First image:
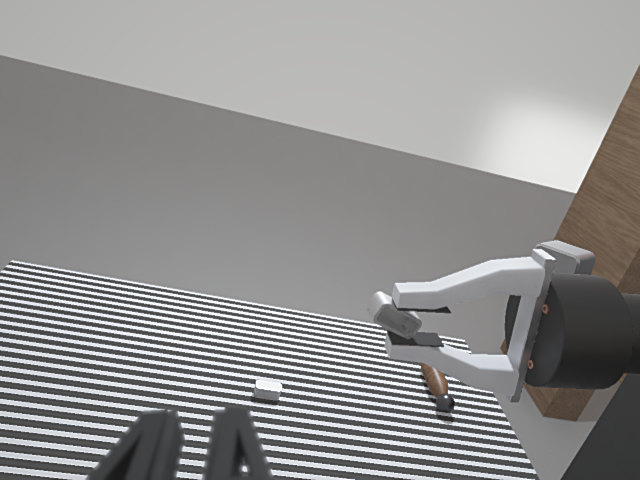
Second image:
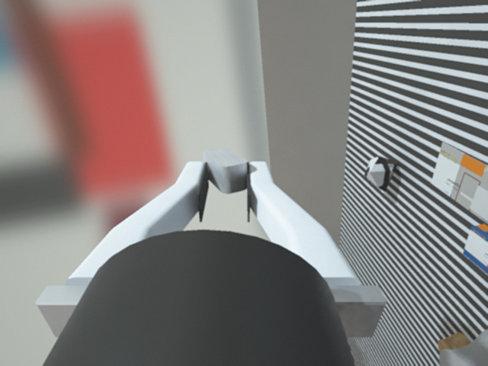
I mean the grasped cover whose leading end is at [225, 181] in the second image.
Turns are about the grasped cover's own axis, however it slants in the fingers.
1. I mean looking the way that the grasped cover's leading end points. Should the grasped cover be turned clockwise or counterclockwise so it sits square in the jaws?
clockwise

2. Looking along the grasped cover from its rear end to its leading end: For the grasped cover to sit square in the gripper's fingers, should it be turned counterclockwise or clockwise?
clockwise

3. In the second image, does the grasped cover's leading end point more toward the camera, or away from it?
away
